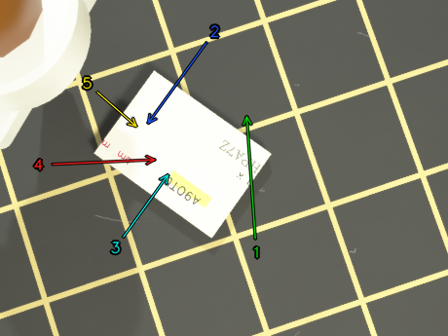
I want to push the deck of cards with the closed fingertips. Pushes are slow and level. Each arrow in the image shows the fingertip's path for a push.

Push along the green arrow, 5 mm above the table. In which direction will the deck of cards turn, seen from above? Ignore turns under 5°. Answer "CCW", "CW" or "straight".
CCW
